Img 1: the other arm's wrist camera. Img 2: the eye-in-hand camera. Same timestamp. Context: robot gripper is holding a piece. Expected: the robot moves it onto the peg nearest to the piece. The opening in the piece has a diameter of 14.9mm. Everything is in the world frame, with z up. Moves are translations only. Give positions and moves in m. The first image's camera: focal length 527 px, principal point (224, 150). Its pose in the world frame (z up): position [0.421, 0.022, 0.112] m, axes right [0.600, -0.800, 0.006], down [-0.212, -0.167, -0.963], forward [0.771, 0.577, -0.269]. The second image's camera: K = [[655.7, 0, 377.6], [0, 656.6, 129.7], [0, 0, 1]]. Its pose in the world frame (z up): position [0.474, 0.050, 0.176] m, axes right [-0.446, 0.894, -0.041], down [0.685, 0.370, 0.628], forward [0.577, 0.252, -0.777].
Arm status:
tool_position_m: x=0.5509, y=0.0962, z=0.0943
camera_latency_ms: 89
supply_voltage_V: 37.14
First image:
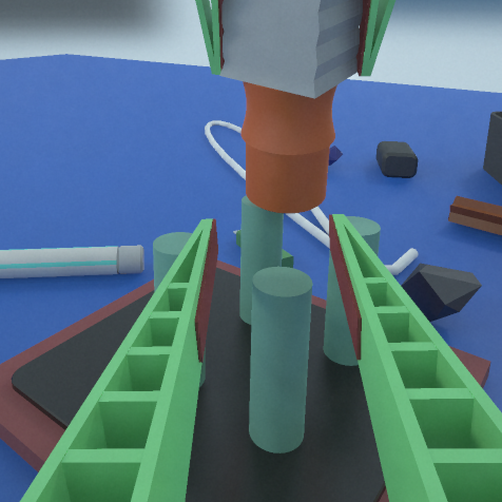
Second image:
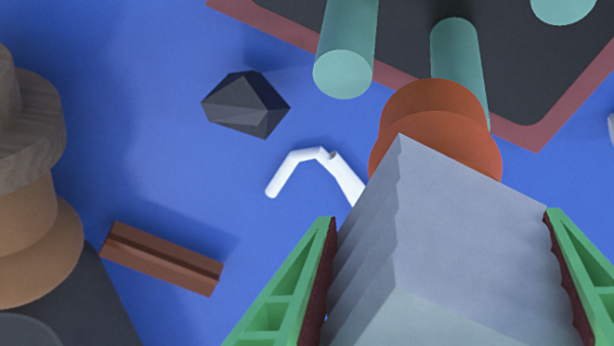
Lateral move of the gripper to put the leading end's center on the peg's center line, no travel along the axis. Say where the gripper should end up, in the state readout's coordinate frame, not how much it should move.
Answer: x=0.5514, y=0.1047, z=0.0943
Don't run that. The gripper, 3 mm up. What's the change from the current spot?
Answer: x=0.0000, y=0.0000, z=0.0030
